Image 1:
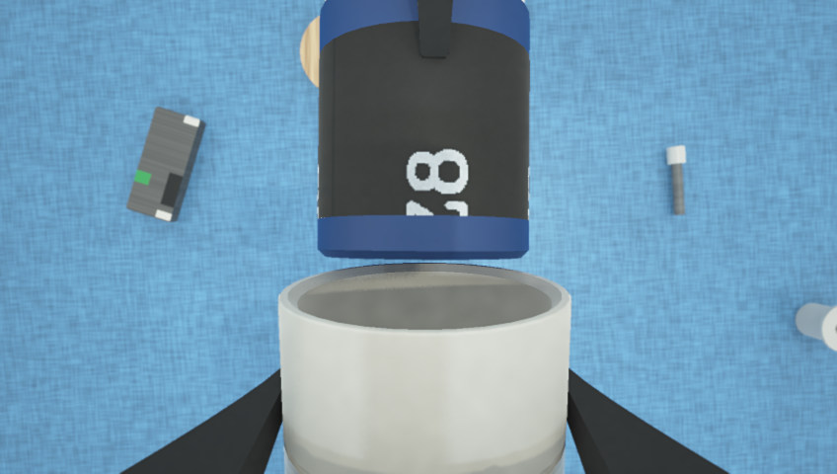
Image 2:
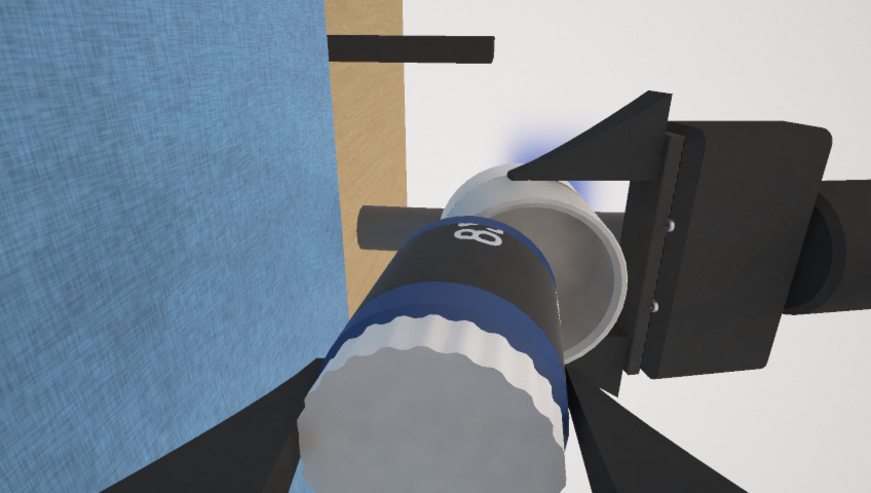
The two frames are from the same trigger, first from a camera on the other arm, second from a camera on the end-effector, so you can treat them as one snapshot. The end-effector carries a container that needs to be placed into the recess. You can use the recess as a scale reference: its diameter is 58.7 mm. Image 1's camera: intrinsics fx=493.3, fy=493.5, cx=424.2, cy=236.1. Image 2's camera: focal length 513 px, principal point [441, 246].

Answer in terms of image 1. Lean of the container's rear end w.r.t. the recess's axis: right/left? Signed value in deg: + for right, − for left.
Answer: 0
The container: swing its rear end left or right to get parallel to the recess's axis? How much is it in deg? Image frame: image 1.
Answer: 0 degrees
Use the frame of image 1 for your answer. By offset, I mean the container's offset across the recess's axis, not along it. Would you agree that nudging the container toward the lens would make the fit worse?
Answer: No
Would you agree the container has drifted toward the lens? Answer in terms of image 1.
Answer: No
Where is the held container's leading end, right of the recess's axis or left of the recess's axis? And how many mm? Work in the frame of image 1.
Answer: 0 mm
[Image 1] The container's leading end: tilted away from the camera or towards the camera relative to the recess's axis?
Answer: Towards
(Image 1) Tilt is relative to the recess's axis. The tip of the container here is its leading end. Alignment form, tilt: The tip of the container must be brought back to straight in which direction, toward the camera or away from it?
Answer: The tip must be brought back 8° away from the camera.
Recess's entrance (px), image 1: [424, 287]
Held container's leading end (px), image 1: [423, 256]
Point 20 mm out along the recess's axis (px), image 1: [424, 203]
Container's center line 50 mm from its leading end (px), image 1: [424, 76]
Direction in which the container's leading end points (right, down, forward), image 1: [-0.01, 1.00, -0.01]
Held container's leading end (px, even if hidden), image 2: [470, 295]
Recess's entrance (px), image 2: [529, 290]
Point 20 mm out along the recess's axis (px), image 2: [538, 319]
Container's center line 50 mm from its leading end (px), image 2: [447, 382]
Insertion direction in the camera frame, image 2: [0.02, -0.36, 0.93]
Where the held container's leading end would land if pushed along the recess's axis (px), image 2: [470, 289]
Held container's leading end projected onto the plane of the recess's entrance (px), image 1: [423, 270]
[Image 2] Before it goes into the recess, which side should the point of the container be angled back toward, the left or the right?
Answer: It should be angled back toward the left.
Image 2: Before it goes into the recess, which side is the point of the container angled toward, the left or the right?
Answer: It's angled toward the right.
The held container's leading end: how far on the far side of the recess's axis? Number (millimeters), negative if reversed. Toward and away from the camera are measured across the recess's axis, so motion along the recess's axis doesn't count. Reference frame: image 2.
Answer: -4
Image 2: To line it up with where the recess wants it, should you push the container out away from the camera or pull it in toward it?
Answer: Push out
